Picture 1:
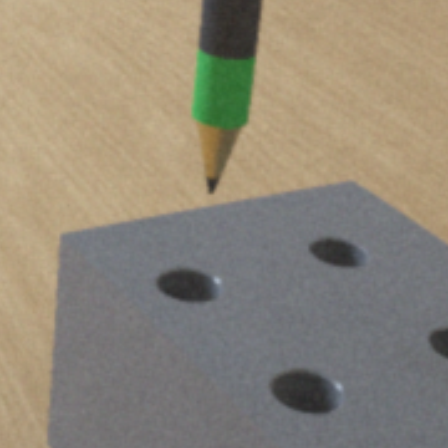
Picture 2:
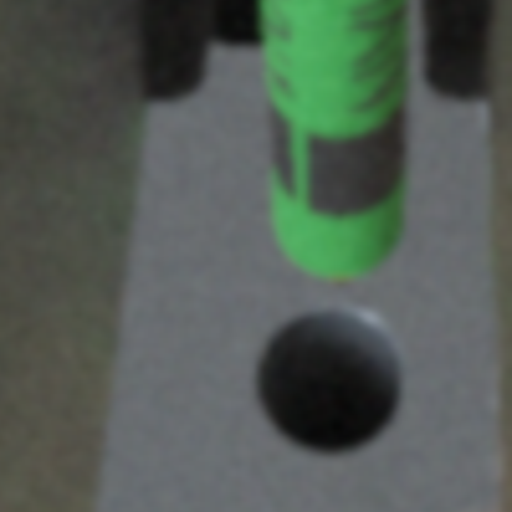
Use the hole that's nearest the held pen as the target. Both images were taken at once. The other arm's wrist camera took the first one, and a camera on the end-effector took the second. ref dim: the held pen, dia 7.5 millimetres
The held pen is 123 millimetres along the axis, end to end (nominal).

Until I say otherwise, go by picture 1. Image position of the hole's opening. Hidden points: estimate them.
(189, 284)
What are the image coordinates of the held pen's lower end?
(211, 193)
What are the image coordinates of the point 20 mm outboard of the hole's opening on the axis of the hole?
(205, 152)
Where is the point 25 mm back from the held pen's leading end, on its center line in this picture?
(231, 13)
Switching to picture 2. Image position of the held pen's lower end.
(340, 280)
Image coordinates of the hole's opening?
(331, 378)
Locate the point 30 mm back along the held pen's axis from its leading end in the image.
(338, 83)
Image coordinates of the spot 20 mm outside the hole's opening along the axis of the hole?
(326, 266)
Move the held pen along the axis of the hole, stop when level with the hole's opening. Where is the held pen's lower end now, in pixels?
(343, 360)
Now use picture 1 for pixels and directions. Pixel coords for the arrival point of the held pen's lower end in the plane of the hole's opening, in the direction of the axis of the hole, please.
(199, 286)
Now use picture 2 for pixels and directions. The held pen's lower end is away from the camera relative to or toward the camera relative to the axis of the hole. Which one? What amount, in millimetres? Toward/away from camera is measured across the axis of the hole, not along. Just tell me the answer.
Away, 1 mm
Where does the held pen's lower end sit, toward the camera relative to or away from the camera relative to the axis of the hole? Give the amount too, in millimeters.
Away, 1 mm
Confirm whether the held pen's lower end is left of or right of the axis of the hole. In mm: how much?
Right, 1 mm
